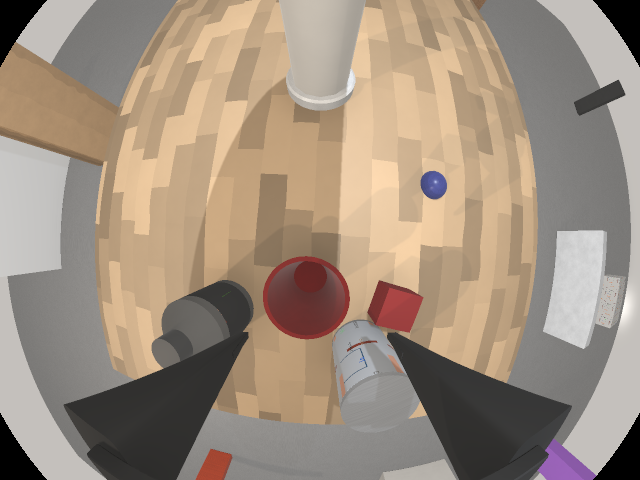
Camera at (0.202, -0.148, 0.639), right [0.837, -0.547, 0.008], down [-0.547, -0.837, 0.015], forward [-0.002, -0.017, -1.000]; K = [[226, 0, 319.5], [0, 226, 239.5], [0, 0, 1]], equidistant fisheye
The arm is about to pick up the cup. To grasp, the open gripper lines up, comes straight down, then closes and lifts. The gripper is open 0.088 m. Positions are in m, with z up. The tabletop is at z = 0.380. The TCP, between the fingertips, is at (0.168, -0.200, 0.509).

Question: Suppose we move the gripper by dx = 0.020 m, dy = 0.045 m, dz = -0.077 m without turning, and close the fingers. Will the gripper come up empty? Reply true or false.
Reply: true

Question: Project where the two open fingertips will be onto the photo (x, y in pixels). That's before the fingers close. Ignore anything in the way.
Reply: (262, 251) and (357, 251)

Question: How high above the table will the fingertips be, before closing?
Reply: 0.053 m

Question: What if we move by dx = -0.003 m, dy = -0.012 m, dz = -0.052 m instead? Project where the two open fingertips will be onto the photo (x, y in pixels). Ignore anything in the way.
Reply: (271, 322) and (373, 322)

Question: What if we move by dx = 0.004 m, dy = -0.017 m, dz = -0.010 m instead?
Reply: (272, 345) and (399, 343)
